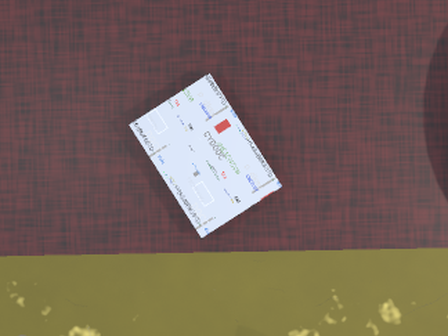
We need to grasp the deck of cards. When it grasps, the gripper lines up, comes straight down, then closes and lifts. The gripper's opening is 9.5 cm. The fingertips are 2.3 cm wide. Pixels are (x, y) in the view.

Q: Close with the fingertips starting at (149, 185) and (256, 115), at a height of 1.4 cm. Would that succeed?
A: Yes.
